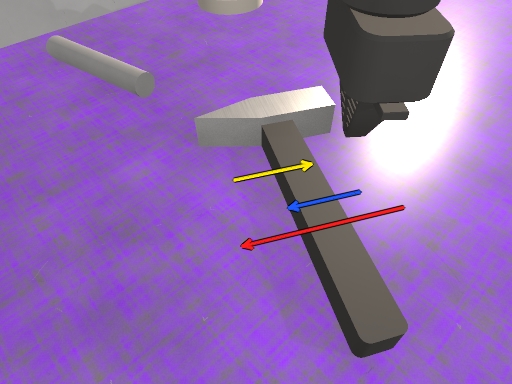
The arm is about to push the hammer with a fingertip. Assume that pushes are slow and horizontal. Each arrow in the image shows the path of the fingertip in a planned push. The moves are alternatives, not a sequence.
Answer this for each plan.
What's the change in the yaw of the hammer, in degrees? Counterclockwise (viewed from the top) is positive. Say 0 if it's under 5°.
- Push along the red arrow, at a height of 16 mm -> -35
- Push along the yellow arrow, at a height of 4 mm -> 41
